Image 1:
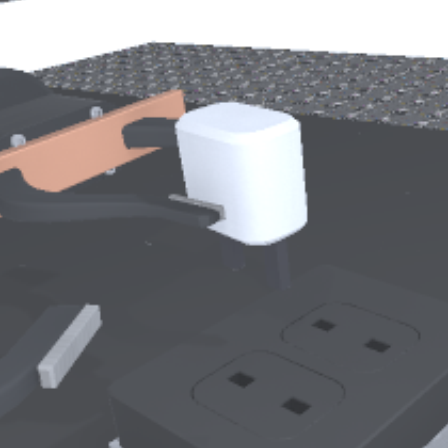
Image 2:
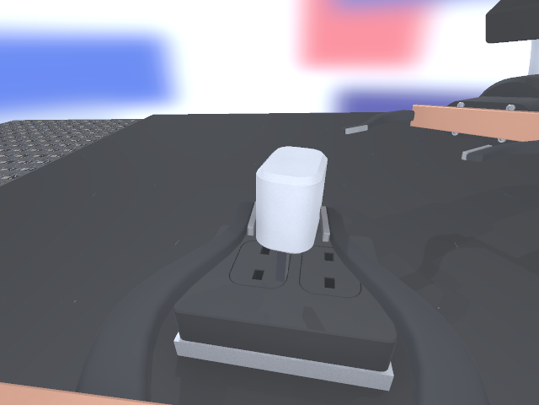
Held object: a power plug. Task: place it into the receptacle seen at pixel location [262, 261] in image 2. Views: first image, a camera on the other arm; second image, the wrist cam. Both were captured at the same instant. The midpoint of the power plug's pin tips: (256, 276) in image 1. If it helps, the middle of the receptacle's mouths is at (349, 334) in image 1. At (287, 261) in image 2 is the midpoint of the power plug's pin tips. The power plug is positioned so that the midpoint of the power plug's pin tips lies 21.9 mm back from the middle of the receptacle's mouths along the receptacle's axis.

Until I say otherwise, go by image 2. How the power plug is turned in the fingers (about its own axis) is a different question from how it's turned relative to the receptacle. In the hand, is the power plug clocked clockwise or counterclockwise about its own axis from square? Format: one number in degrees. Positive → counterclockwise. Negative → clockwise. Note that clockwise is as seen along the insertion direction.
-10

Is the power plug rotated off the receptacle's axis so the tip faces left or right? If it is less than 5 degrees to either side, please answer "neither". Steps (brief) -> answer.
Tip at (287, 261)
50 mm back along its center line: (294, 161)
If it were straight, that would be at (288, 161)
The difference has a component of 5.6 px right
At about 2.56 px/mm, that's 5.6 / 2.56 = 2.2 mm
Its rear end leans asin(2.2 / 50) = 3° that way, so its tip points left
So: neither

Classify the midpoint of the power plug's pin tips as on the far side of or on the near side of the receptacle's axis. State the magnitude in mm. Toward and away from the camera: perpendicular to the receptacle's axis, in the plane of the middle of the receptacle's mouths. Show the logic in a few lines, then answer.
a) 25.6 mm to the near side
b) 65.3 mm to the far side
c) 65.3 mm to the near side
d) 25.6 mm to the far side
Image 2: tip at (287, 261), receptacle at (262, 261)
Image 1: tip at (256, 276), receptacle at (349, 334)
Let g be the gap along the axis, d the offset away from image 2's camera, and s the offset to the right in image 2
s ≈ 13.3 mm
In image 2 it looks -0.4 mm out along the axis: 0.76 g + 0.65 d - 0.03 s = -0.4
In image 1 it looks 18.9 mm out along the axis: 0.85 g - 0.25 d - 0.46 s = 18.9
Solving: g = 21.9 mm, d = -25.6 mm
So: a

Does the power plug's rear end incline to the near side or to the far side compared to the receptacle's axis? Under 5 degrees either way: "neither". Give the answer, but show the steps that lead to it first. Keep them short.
If it were straight, the power plug would be seen about 50° from end-on
It's seen about 49° from end-on
Its rear end leans 50 - 49 = 1° to the near side, so its tip points to the far side
So: neither

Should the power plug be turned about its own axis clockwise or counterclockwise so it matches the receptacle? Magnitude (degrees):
6 degrees counterclockwise

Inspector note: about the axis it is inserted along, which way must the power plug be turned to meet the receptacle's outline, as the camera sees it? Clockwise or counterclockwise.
counterclockwise

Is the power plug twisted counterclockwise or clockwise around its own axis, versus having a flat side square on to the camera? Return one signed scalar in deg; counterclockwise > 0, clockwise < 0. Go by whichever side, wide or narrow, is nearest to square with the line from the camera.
-10

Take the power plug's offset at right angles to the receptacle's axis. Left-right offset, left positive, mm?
-13.3 mm
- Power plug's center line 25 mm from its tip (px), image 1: (246, 203)
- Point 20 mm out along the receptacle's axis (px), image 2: (261, 233)
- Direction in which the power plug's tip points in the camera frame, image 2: [-0.03, 0.88, 0.48]
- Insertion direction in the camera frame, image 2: [0.02, 0.88, 0.47]
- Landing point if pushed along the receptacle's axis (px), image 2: (286, 294)
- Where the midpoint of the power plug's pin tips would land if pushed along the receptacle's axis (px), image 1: (261, 335)

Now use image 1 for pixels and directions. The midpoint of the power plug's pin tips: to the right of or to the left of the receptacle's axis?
Left

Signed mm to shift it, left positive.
-28.9 mm
